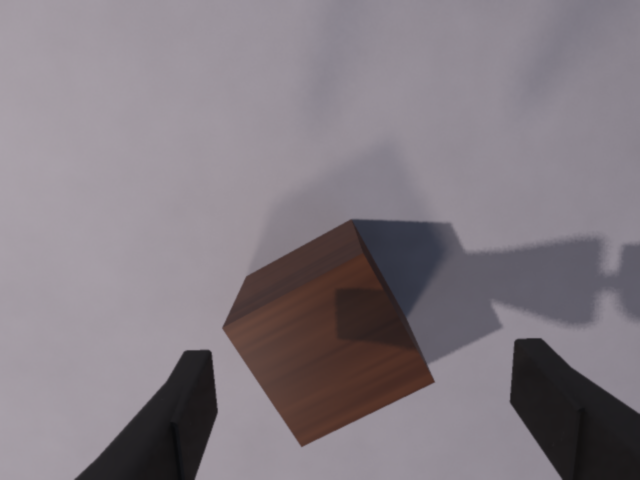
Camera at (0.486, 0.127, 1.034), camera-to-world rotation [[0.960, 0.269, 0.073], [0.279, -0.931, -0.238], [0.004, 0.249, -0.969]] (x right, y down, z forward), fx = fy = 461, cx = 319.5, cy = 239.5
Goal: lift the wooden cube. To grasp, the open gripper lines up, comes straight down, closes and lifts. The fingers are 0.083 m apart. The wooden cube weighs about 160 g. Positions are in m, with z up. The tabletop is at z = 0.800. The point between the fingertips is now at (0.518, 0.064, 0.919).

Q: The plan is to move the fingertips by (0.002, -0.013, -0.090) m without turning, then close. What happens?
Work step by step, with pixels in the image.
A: Open fingertips: (254, 303) and (428, 297)
Their height above the table: 0.028 m
Way in: a finger hits the wooden cube at (243, 358).
Answer: A finger hits the wooden cube on the way in.

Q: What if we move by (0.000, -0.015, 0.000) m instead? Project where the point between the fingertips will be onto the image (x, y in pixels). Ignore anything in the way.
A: (347, 420)

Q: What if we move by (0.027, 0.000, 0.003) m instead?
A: (457, 407)

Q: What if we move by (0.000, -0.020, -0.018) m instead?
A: (340, 399)
